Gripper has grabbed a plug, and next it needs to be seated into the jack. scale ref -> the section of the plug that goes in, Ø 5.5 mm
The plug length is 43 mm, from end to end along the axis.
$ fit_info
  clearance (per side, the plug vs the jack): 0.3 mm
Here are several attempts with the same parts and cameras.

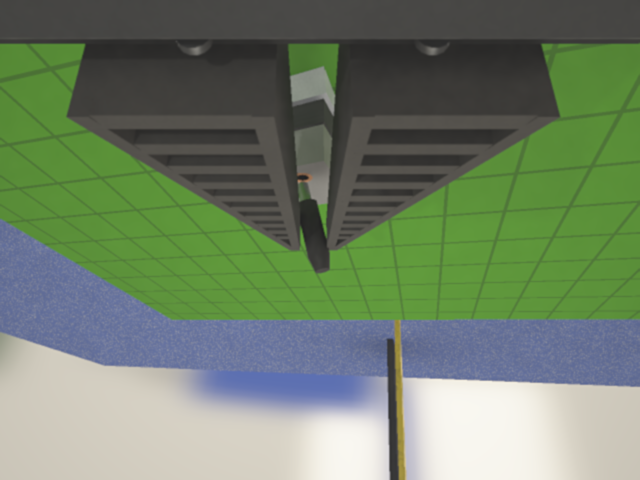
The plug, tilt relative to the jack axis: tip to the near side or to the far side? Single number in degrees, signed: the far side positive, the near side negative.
+4.5
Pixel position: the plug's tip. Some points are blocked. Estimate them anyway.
(302, 183)
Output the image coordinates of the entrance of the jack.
(302, 177)
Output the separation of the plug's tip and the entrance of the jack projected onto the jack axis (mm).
4.0 mm

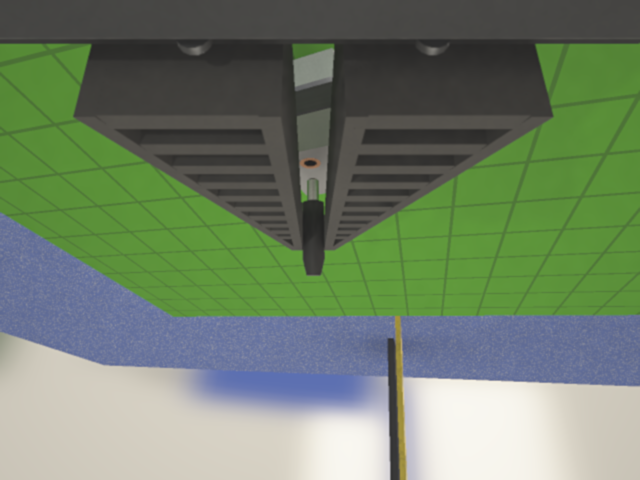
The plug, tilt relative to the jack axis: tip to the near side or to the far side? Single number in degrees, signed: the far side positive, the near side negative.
-7.7
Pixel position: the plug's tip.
(312, 179)
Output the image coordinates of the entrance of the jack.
(310, 163)
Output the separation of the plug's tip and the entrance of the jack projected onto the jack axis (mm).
8.2 mm

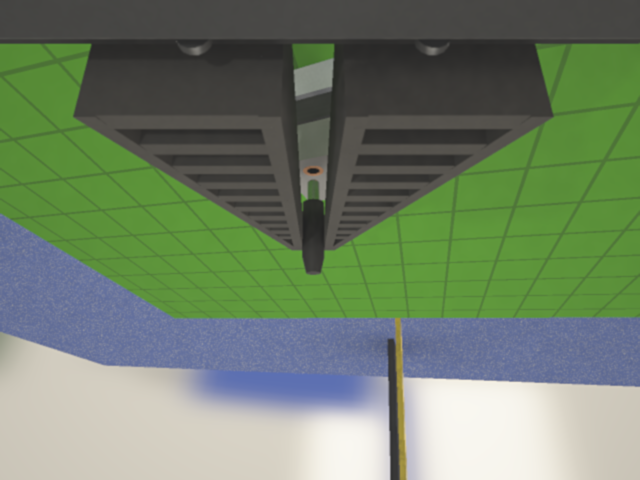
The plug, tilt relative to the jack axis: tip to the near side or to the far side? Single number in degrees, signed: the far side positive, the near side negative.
0.0
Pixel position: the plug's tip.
(313, 181)
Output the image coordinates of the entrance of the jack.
(313, 170)
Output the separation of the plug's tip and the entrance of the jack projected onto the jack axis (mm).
5.4 mm
